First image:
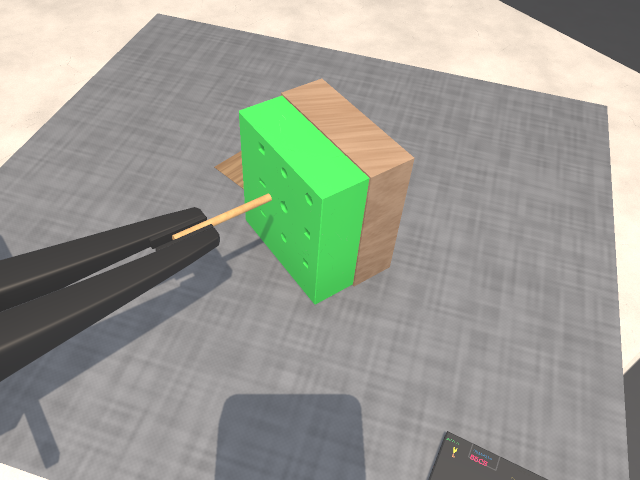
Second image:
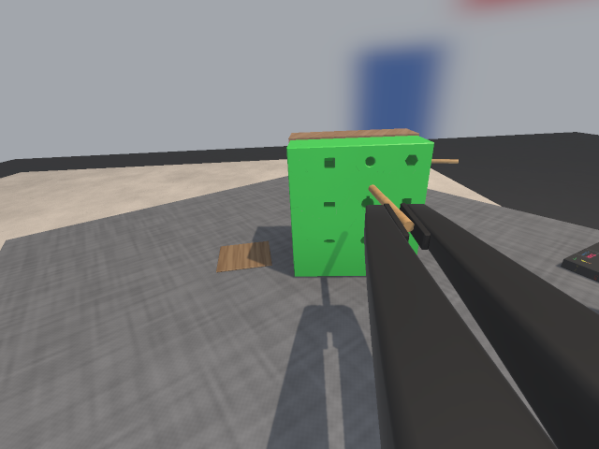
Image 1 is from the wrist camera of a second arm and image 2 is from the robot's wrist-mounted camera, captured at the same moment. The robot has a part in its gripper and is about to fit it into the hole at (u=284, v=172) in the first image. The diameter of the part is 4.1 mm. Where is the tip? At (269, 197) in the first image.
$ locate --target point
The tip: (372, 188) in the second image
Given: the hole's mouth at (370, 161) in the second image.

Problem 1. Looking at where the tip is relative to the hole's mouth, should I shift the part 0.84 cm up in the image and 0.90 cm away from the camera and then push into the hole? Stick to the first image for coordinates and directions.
No. That move goes the wrong way. Tilt the part's tail end 4° away from the camera, pivoting on its tip. Move the part 0.84 cm up in the image and 0.90 cm towards the camera. Then slide it straight in.
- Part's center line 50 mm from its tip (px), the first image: (181, 236)
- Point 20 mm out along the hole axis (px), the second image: (377, 171)
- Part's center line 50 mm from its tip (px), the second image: (405, 222)
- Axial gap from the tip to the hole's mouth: 0.89 cm
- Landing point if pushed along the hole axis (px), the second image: (369, 183)
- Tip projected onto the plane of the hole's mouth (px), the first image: (284, 190)
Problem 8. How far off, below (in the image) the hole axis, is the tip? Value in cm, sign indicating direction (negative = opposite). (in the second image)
1.23
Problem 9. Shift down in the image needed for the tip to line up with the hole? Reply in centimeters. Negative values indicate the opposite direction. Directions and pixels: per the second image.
-1.23
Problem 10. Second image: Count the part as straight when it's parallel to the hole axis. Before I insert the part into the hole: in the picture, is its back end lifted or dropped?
Lifted
